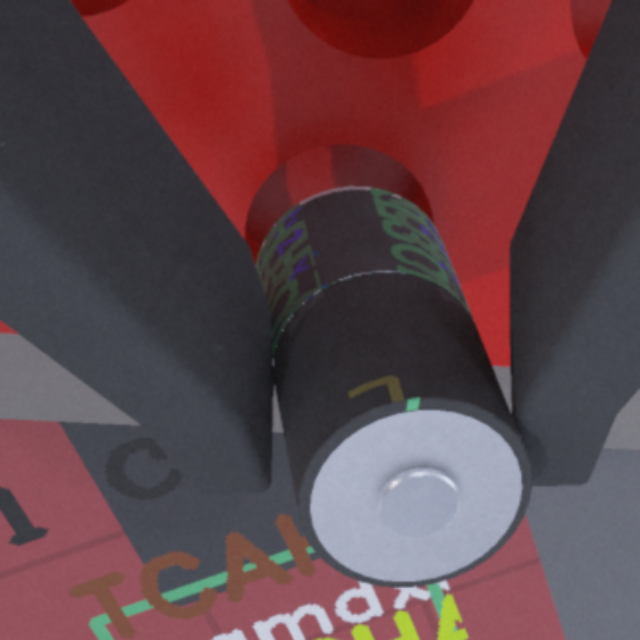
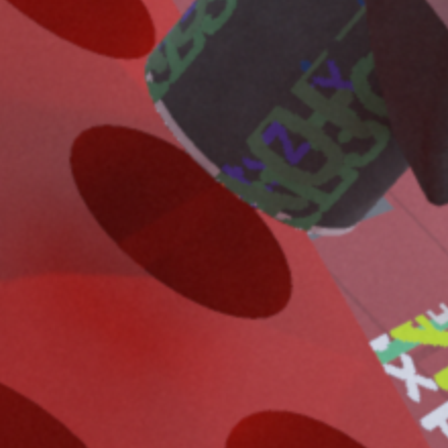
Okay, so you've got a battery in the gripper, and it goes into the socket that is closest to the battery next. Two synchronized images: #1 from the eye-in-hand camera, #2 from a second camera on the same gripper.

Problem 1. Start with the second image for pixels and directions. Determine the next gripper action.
It's lined up and straight, so guide it straight in.
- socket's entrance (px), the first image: [340, 235]
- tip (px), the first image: [352, 275]
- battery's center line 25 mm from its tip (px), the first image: [381, 376]
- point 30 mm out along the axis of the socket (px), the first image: [373, 347]
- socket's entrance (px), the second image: [184, 219]
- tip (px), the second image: [253, 141]
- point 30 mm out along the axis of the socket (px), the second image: [371, 4]
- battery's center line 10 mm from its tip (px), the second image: [316, 69]
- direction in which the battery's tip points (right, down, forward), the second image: [-0.66, 0.69, 0.30]
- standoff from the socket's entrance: 11.3 mm
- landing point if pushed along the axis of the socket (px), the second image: [185, 219]
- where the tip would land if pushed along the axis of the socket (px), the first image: [340, 236]
